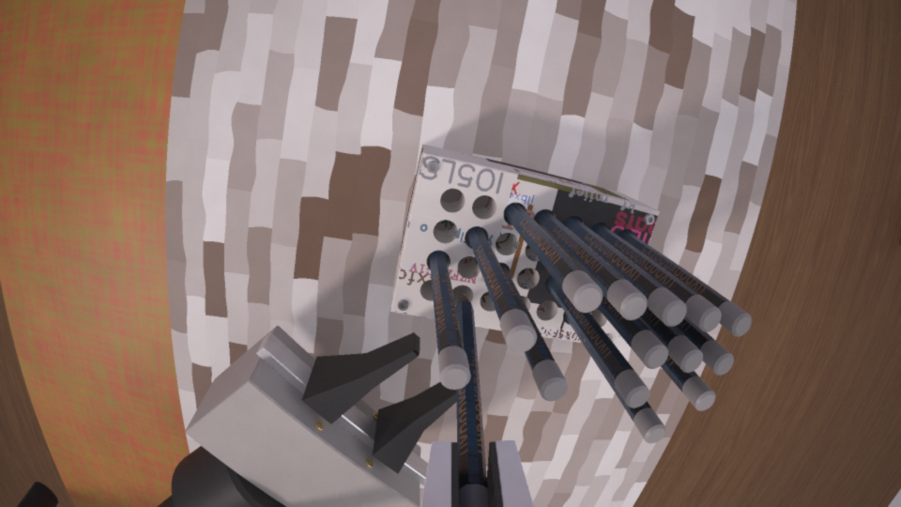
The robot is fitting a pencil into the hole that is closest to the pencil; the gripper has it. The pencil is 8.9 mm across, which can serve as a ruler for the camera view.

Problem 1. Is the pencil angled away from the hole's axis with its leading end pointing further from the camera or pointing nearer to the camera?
Nearer
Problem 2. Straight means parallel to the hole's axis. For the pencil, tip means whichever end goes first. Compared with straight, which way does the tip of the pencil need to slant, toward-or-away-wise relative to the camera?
Away from the camera
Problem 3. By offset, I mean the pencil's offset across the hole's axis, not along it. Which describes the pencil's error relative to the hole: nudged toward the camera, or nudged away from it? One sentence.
It's nudged toward the camera.
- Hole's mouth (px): [461, 295]
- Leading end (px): [463, 293]
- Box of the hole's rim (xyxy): [450, 285, 473, 306]
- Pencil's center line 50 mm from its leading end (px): [466, 358]
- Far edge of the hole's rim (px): [464, 306]
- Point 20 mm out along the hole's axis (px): [466, 313]
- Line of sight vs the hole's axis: 24.4°
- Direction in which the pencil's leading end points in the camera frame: [0.00, -0.43, 0.90]
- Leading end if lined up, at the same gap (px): [463, 303]
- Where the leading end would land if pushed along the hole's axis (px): [461, 287]
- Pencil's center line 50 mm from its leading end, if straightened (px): [476, 345]
